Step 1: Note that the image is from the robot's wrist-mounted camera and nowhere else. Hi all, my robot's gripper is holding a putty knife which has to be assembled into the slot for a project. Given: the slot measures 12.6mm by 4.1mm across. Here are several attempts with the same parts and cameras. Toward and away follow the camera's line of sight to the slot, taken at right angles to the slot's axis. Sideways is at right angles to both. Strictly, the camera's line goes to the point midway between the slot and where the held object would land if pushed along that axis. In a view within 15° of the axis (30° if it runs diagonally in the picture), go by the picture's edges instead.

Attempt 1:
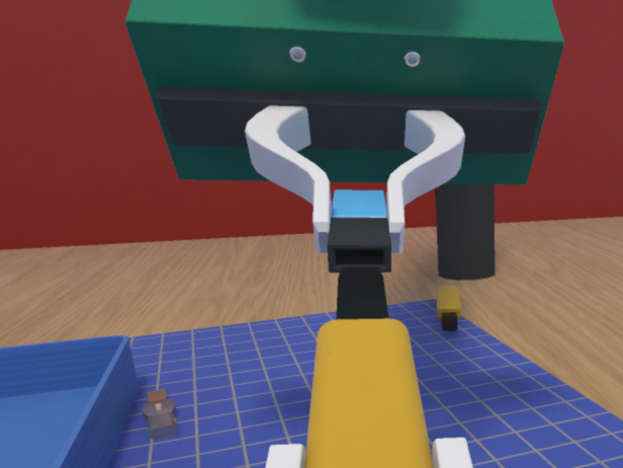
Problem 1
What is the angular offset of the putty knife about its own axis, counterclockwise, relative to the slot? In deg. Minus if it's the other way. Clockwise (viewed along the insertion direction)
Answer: 0

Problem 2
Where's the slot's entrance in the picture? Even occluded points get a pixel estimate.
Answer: [359, 258]

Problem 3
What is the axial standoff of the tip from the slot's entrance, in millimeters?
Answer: 12

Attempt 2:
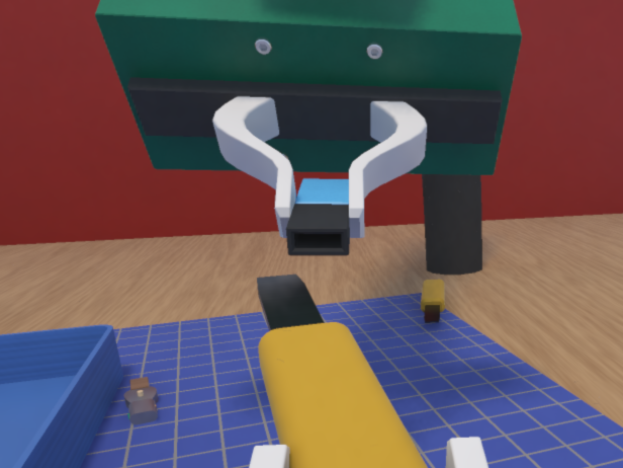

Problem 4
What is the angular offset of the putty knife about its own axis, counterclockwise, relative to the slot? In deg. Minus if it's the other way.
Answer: 0

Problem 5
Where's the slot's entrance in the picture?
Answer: [317, 241]

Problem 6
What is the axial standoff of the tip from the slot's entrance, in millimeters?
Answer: 24

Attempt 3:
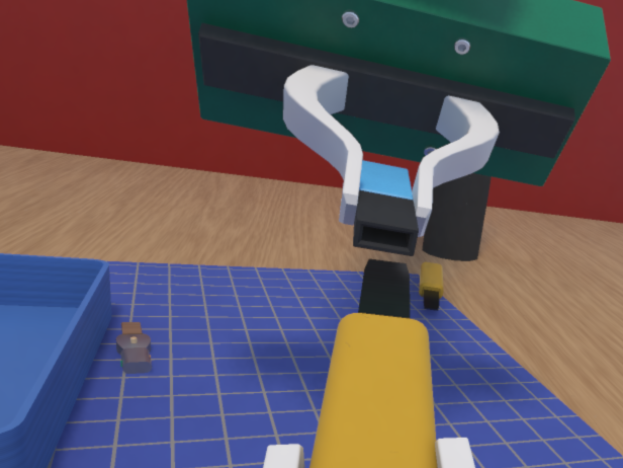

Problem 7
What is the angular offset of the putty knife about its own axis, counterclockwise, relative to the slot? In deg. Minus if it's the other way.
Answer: 3

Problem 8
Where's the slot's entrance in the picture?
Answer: [385, 238]

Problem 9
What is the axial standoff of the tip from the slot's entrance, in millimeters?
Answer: 16

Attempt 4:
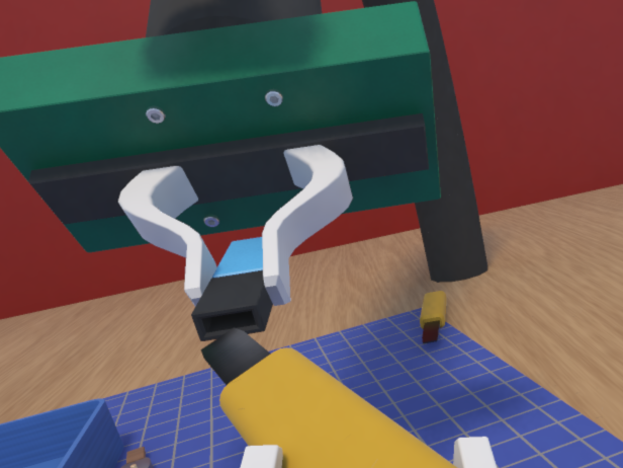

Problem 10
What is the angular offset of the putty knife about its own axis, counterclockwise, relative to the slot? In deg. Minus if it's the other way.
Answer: 17

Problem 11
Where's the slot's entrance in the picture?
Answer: [228, 323]

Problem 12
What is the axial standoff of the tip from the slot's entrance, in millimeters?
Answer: 10

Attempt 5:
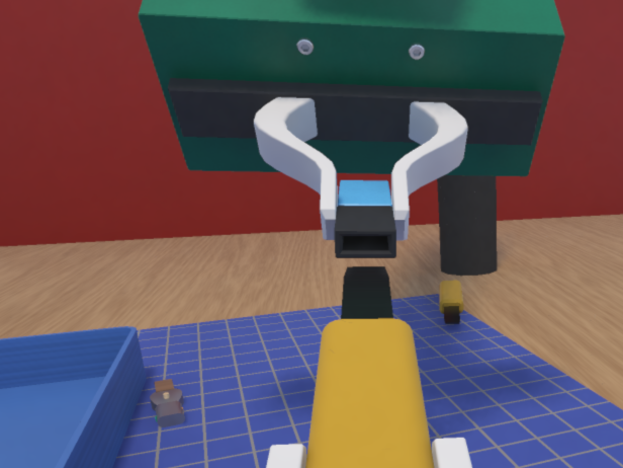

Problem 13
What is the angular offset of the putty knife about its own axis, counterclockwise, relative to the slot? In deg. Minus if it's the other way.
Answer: 0

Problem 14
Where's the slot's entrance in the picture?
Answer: [365, 244]

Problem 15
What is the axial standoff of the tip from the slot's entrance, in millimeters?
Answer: 18

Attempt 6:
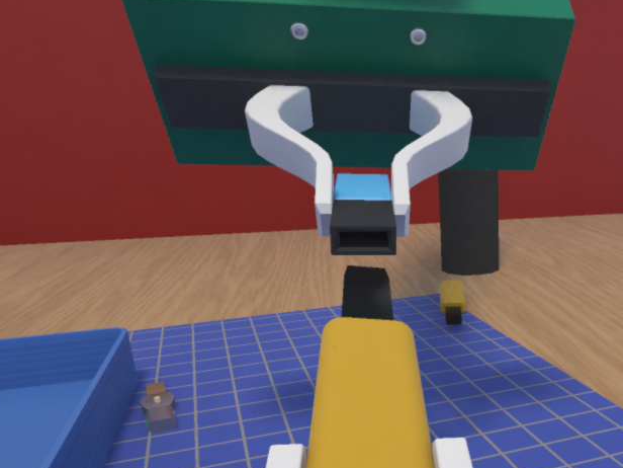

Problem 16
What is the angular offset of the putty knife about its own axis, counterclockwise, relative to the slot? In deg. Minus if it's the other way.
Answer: -5

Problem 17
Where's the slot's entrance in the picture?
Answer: [363, 240]

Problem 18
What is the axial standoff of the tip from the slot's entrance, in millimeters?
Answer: 8

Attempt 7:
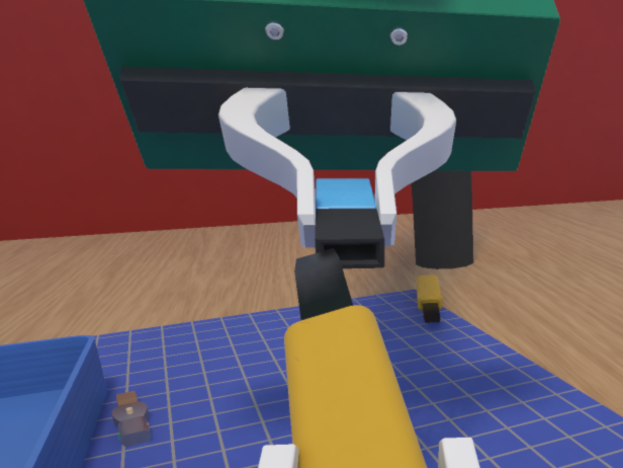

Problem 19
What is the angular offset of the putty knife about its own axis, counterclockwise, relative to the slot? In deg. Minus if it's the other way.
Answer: 14

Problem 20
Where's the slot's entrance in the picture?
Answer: [350, 253]

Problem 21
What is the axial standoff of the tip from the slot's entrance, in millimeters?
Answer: 1

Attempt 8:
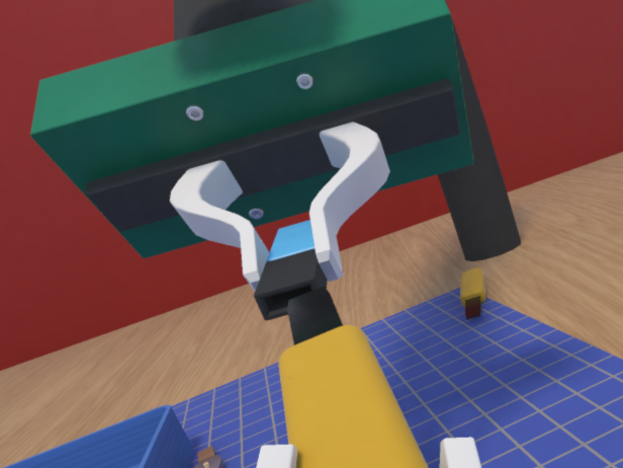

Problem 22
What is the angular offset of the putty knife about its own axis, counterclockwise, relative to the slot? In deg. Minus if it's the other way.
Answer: 3

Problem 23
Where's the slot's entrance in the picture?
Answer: [289, 299]

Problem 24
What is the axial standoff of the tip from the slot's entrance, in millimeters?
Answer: 10
